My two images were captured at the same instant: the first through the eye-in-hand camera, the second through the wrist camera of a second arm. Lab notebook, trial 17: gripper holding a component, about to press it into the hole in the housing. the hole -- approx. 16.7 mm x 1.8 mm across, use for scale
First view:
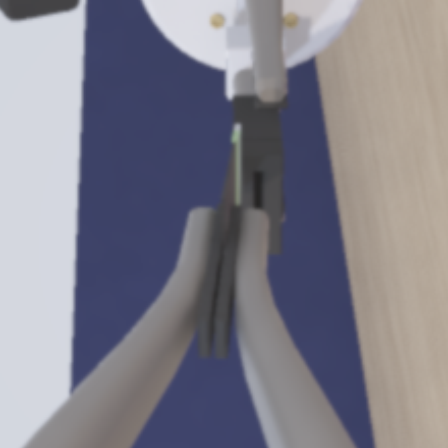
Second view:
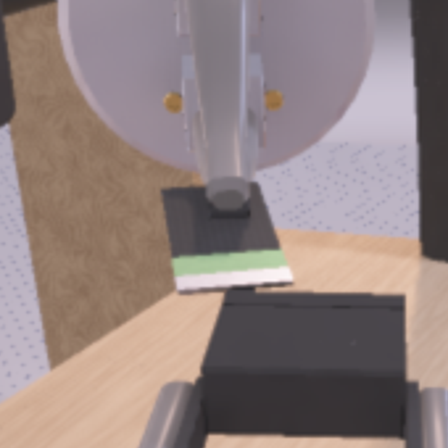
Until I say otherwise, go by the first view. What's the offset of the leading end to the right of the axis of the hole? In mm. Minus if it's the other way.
-3.6

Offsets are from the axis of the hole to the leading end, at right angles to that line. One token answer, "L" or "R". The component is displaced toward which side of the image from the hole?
L

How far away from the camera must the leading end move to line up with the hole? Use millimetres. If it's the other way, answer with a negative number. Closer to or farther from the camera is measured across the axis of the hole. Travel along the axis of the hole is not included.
+11.2

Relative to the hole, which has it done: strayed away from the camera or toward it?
toward

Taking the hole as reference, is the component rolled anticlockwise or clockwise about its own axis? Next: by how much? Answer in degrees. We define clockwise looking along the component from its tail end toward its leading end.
Clockwise, 1 degree

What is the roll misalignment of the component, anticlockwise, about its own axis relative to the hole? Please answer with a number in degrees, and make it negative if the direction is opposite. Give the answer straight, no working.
-1

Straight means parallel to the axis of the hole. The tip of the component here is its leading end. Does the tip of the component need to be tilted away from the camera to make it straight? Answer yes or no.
no

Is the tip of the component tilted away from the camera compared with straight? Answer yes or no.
yes

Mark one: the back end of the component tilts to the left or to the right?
left

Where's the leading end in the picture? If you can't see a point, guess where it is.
(238, 165)

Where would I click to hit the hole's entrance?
(259, 207)

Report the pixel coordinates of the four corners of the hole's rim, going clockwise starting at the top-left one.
(254, 171), (263, 171), (263, 241), (254, 241)

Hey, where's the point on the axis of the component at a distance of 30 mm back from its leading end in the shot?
(226, 230)

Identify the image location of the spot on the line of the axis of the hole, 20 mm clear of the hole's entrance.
(263, 273)

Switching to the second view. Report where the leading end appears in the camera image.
(235, 287)

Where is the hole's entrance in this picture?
(316, 322)

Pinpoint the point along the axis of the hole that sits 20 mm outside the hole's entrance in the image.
(323, 268)

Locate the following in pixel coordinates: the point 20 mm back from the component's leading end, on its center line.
(220, 228)

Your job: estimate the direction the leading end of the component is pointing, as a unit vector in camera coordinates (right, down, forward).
[0.22, 0.54, -0.81]

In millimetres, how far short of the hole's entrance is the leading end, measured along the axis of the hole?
2.0 mm

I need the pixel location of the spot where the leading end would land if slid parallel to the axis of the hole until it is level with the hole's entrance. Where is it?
(234, 293)

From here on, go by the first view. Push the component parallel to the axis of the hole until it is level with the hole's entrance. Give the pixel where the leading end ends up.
(237, 159)

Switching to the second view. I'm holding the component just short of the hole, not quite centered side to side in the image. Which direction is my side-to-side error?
Leftward.

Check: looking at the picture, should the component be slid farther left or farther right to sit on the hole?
Farther right

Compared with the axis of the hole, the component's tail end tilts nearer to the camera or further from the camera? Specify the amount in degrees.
Nearer, 1 degree
